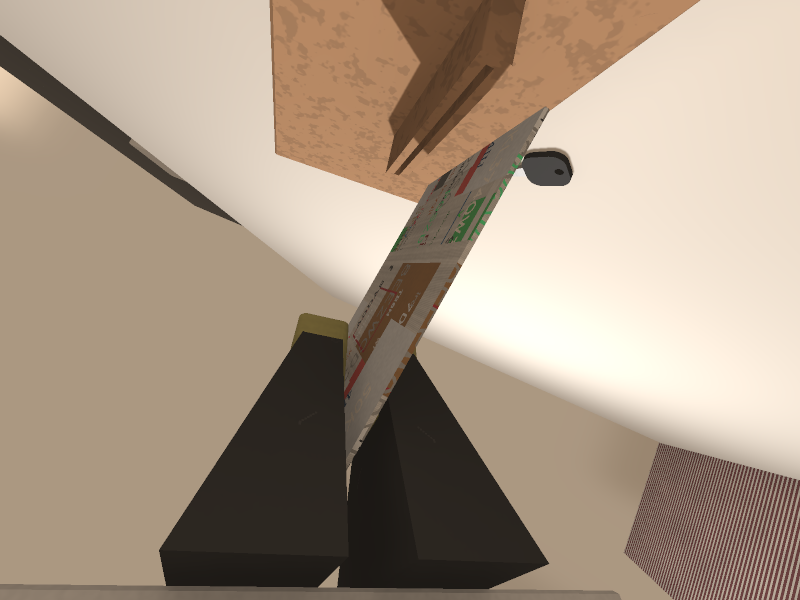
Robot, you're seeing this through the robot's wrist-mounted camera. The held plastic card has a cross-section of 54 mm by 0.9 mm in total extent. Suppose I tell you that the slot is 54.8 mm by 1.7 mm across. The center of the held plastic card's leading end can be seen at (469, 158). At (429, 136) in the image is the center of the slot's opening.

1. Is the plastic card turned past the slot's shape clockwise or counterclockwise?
counterclockwise

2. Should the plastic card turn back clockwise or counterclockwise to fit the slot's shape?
clockwise

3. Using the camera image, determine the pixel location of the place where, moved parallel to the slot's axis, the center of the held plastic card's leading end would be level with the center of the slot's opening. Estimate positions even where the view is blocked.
(477, 120)

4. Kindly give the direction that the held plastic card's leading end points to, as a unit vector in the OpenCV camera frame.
[0.49, -0.87, 0.04]

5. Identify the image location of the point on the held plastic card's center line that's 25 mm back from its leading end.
(413, 256)

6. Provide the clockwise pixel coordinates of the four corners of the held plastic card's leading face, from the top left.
(430, 183), (540, 108), (544, 112), (432, 185)

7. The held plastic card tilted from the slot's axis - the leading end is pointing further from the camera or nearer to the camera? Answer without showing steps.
nearer

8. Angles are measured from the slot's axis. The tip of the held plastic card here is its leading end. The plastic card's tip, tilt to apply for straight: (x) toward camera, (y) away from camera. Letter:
y

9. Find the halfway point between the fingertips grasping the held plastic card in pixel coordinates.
(353, 341)

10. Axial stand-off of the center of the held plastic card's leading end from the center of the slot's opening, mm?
9 mm

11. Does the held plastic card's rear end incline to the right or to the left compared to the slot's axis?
left

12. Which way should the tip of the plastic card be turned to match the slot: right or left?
Left

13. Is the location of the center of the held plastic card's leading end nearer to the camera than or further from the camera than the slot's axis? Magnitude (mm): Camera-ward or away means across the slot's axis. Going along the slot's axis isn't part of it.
10 mm nearer

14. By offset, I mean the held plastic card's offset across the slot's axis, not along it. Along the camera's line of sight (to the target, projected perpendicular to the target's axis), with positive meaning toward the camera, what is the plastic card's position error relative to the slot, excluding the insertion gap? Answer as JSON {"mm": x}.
{"mm": 10}
